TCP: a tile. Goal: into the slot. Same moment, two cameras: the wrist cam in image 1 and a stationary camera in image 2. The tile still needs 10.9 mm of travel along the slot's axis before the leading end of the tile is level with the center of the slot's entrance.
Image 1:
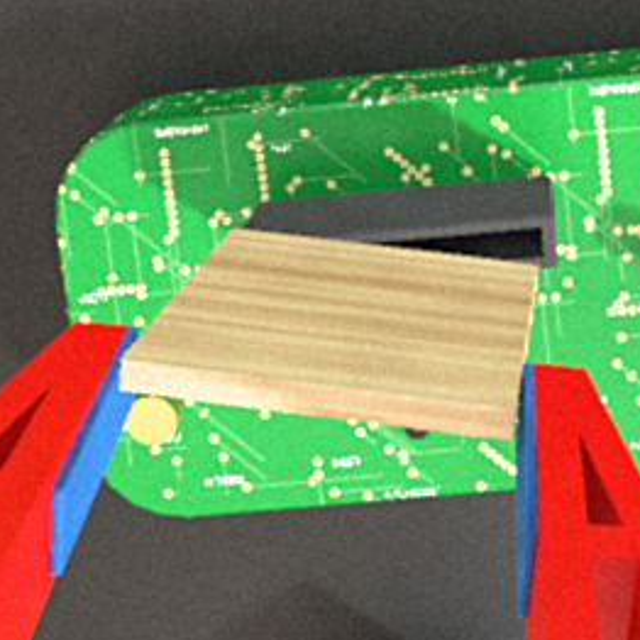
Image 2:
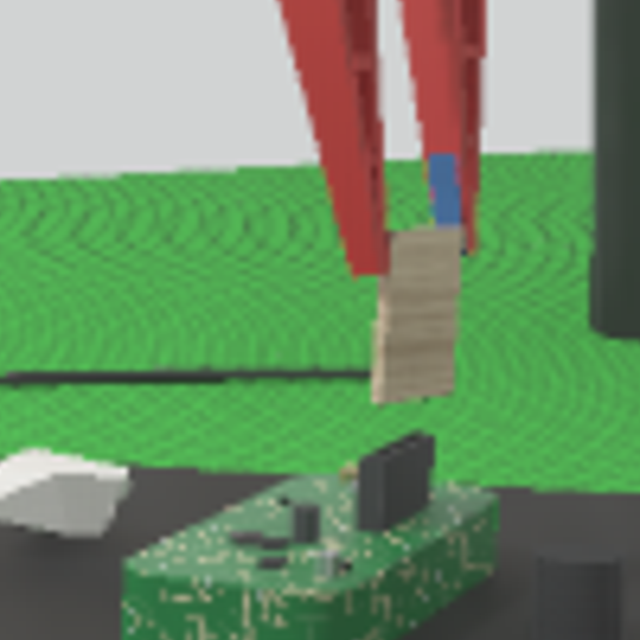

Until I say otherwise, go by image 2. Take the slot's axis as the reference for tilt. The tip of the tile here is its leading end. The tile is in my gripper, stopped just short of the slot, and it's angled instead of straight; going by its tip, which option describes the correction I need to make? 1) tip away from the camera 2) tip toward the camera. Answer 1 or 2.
1

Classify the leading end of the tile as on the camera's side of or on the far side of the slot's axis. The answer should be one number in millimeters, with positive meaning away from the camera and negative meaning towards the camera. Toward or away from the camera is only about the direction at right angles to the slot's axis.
-1

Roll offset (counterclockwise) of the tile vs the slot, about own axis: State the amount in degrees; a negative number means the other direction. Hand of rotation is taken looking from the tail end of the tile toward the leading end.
-12

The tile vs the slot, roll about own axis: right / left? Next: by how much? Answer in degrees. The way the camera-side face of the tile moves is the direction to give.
left, 12°

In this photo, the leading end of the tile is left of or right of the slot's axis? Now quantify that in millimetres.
right, 3 mm

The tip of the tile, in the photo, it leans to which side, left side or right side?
left

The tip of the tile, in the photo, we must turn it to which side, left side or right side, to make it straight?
right
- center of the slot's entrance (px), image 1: [394, 255]
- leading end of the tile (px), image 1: [383, 258]
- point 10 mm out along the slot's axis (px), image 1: [386, 284]
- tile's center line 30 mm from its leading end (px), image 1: [334, 360]
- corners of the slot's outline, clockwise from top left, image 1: [245, 254], [541, 227], [544, 257], [249, 284]
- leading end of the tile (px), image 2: [412, 399]
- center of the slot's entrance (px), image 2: [397, 445]
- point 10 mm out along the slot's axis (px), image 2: [398, 402]
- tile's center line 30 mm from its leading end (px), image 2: [421, 268]
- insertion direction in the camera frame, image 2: [-0.03, 1.00, 0.03]
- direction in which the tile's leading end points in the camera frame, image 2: [-0.07, 1.00, -0.01]
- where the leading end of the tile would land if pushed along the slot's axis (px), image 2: [410, 446]
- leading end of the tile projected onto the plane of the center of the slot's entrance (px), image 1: [392, 228]

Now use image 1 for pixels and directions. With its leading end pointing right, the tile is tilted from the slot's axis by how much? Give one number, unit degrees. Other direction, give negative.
3
